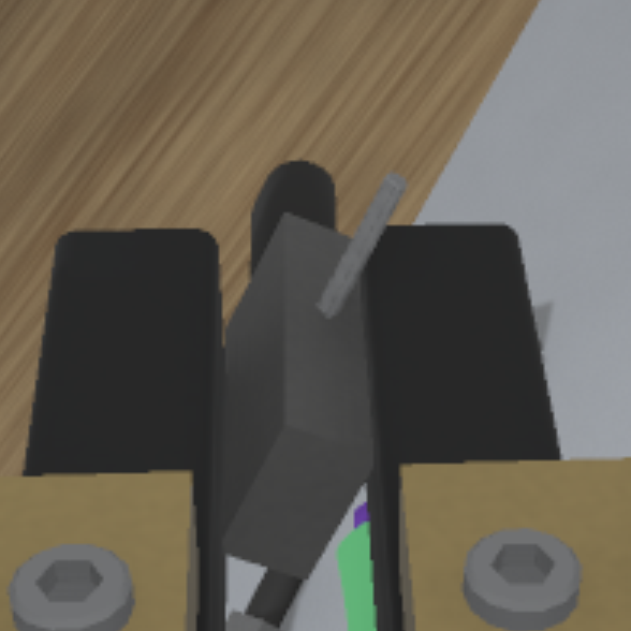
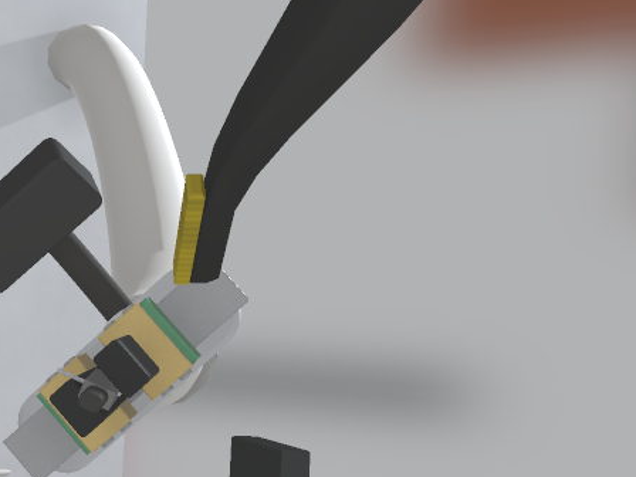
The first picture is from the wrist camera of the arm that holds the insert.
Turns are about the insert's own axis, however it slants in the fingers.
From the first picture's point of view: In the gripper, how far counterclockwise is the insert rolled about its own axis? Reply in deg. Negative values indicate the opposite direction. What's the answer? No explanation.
-25

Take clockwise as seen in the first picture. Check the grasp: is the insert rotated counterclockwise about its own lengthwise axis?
no

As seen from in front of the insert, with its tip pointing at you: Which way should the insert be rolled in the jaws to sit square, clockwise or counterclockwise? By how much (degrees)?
25 degrees clockwise
